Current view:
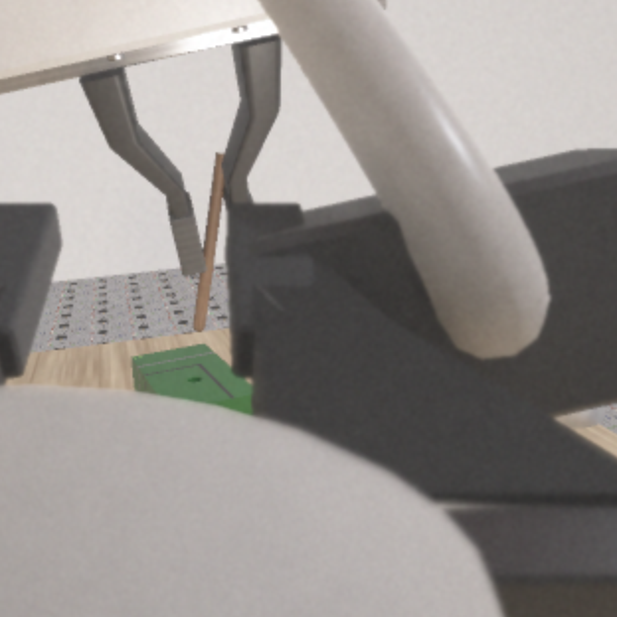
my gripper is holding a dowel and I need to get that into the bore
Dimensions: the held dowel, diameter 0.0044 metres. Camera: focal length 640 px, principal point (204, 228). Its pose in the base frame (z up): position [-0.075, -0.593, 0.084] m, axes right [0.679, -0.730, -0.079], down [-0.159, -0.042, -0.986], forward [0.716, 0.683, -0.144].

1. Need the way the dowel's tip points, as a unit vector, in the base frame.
[-0.15, 0.15, -0.98]

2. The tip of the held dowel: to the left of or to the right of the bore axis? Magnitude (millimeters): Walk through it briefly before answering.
Tip at (198, 331), bore at (194, 379)
Gap along the axis ≈ 16.3 mm
Pushed straight in, it lands at (202, 377)
Its miss has a component of 7.7 px right
Scale that way ≈ 2.89 px/mm
Offset = 7.7 / 2.89 = 2.7 mm
Answer: right, 2.7 mm

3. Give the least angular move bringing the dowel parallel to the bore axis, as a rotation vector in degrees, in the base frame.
[-8, -9, 0]

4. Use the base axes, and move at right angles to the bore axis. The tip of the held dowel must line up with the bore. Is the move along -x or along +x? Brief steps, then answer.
Move right ≈ -2.7 mm, along [0.71, -0.70, 0.00]
Move to the far side ≈ -1.4 mm, along [0.70, 0.71, 0.00]
x: -2.7 × 0.71 + -1.4 × 0.7 = -2.9 mm
Answer: -x

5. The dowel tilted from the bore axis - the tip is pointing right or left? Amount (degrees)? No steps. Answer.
left, 12°

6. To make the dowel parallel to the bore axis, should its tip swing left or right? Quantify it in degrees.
right, 12°

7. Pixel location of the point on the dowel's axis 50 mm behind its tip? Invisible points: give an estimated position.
(217, 187)

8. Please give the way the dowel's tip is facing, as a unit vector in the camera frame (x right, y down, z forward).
[-0.13, 0.98, 0.13]

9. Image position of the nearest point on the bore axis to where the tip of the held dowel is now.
(190, 333)
